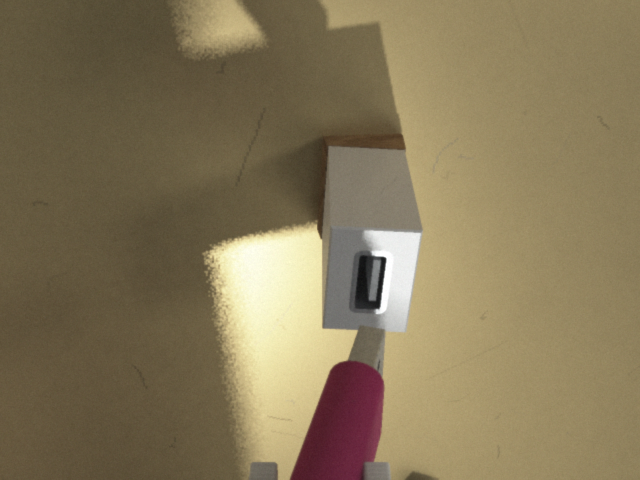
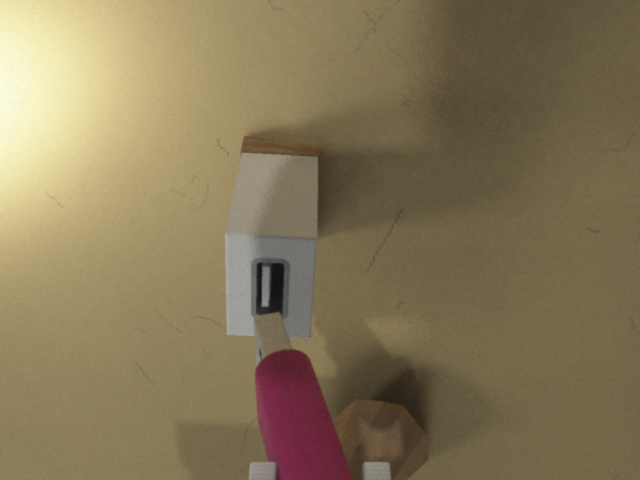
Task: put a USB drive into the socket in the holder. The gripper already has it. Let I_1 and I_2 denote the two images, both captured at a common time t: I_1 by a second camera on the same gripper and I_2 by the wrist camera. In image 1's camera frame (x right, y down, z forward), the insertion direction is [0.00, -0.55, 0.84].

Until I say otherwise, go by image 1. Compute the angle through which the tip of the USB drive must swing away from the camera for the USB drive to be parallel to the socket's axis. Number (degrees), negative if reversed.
-3
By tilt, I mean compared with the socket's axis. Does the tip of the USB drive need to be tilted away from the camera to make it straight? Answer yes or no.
no
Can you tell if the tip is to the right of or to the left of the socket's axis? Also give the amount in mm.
left, 1 mm
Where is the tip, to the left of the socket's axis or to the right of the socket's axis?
left
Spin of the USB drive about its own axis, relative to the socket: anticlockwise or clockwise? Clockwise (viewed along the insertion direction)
anticlockwise
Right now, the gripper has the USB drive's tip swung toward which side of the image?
Right
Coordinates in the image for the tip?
(371, 353)
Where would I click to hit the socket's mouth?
(370, 283)
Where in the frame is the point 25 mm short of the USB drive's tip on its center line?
(336, 466)
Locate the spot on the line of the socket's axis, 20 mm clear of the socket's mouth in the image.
(377, 354)
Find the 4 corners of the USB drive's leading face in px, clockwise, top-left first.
(359, 324), (386, 328), (382, 381), (357, 376)
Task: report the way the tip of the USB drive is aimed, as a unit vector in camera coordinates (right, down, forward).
[0.26, -0.52, 0.82]
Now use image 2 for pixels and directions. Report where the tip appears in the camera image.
(267, 340)
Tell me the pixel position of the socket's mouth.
(269, 289)
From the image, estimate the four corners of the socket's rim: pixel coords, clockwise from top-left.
(256, 261), (284, 263), (282, 316), (256, 314)
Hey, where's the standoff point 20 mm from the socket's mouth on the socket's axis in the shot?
(262, 361)
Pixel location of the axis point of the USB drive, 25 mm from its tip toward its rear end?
(303, 456)
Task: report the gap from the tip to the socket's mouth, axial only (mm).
17 mm
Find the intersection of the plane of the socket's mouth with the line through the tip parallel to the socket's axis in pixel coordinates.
(273, 280)
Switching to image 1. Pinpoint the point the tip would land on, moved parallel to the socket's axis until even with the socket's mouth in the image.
(365, 292)
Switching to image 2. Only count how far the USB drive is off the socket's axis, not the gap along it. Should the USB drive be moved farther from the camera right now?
Yes
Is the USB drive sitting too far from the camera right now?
No
